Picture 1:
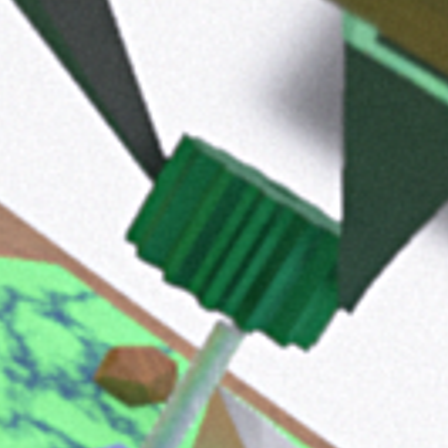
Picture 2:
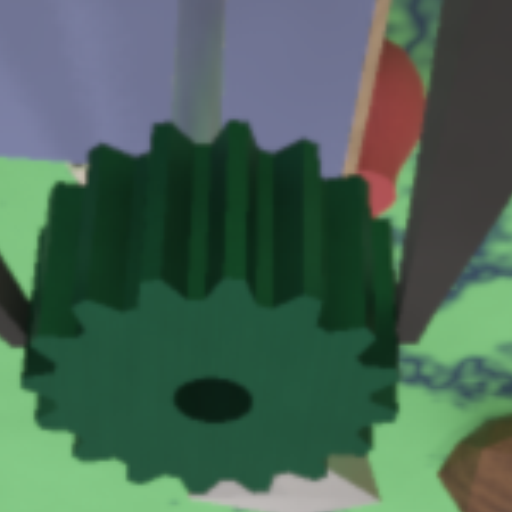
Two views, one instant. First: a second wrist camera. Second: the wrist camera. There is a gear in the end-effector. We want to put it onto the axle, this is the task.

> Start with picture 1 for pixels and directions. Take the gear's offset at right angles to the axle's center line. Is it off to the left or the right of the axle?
left
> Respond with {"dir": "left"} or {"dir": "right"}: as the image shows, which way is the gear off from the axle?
{"dir": "left"}
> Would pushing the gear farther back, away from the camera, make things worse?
No
